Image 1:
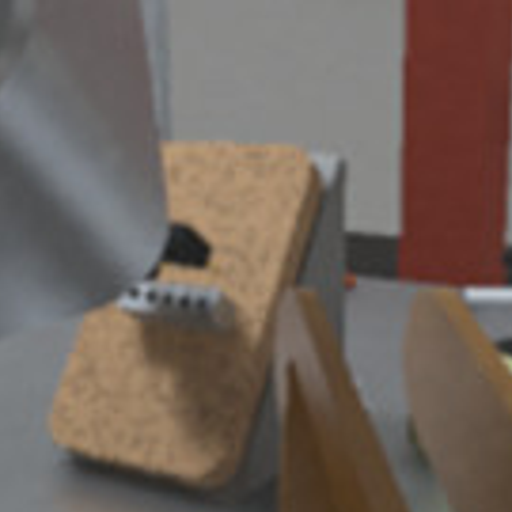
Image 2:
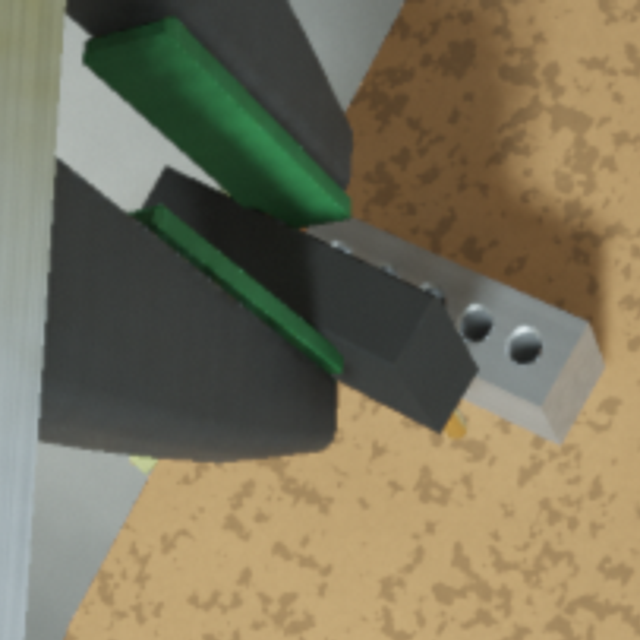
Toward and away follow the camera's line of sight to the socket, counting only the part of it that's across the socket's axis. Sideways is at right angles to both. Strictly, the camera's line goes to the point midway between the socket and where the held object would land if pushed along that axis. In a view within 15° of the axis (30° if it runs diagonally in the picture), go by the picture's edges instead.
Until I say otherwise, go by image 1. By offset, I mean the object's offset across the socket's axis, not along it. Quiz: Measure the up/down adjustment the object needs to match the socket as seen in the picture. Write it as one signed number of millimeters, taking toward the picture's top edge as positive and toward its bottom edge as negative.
-8 mm
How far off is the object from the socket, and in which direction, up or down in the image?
8 mm up
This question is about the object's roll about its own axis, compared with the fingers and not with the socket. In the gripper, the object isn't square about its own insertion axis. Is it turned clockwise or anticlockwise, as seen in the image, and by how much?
clockwise, 29°
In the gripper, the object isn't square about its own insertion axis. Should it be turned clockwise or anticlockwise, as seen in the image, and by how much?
anticlockwise, 29°
